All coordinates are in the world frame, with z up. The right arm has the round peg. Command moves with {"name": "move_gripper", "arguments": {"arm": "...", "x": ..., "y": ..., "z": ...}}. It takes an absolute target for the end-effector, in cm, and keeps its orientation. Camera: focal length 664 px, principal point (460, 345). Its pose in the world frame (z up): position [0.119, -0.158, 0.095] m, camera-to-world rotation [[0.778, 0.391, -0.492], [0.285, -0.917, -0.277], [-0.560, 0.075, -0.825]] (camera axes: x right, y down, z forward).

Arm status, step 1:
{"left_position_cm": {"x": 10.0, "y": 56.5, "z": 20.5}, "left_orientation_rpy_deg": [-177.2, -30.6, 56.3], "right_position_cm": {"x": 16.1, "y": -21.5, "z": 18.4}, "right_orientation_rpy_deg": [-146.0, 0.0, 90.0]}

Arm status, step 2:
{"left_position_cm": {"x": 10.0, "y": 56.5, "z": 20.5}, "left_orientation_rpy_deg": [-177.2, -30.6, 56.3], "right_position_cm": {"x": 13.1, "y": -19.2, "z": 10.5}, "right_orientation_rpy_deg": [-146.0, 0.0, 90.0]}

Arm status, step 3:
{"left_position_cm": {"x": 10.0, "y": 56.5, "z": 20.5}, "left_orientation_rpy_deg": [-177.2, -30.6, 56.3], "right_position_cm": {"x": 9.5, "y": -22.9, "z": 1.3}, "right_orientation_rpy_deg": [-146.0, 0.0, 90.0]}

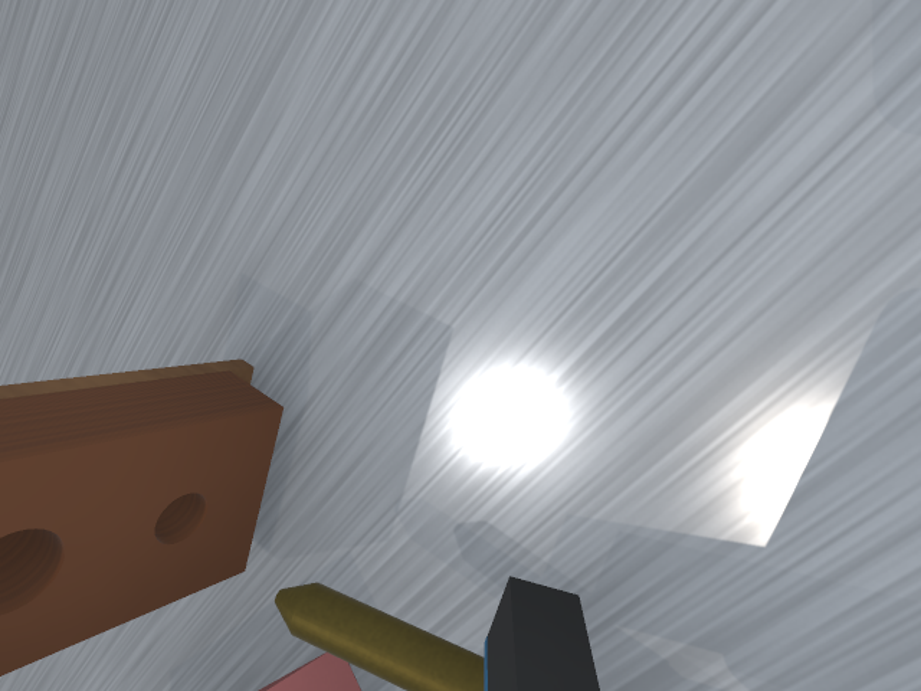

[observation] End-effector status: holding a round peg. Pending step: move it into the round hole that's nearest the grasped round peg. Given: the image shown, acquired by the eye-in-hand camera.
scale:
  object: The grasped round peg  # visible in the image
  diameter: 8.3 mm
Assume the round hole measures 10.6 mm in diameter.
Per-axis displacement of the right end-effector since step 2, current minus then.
{"x": -3.6, "y": -3.7, "z": -9.2}
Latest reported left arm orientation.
[-177.2, -30.6, 56.3]
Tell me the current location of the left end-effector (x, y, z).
{"x": 10.0, "y": 56.5, "z": 20.5}
